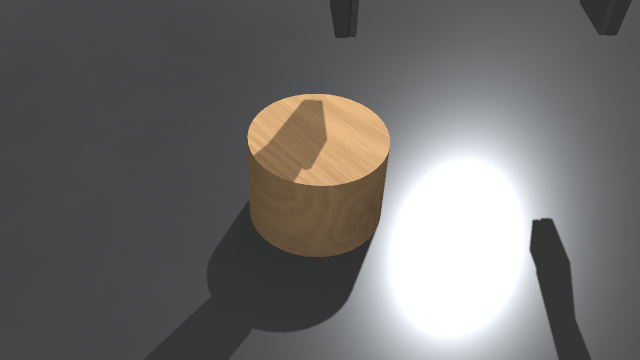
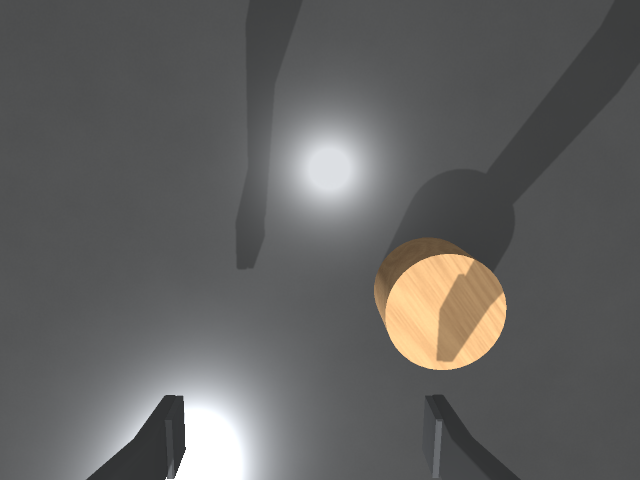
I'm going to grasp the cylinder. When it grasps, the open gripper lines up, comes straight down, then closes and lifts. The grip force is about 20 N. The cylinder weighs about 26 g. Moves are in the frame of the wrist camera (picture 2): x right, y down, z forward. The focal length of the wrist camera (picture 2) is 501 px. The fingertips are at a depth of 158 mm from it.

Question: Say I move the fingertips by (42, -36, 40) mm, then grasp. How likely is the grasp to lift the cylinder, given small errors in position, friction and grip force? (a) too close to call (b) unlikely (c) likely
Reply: c

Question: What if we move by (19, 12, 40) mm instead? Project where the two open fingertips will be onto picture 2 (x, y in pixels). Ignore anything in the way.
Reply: (262, 415) and (451, 415)

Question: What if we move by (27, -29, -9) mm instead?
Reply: (267, 337) and (519, 337)

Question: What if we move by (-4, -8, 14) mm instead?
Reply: (185, 385) and (403, 384)

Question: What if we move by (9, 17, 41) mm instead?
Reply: (236, 428) and (424, 427)

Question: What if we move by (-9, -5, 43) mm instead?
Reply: (191, 371) and (379, 371)

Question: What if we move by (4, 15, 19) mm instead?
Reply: (210, 444) and (423, 444)
